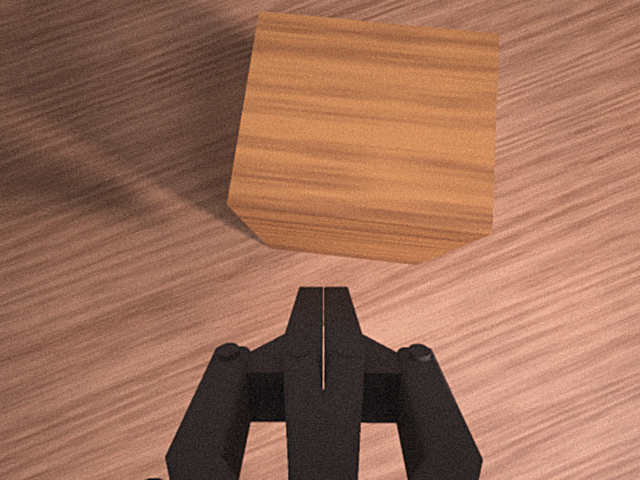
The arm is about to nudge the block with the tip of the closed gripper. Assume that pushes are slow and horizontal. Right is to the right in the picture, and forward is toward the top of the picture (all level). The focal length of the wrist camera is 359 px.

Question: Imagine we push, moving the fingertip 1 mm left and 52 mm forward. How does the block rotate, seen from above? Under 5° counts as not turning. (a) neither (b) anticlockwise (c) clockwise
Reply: c

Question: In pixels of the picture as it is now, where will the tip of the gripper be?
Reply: (319, 148)

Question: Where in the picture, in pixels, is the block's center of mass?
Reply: (356, 167)
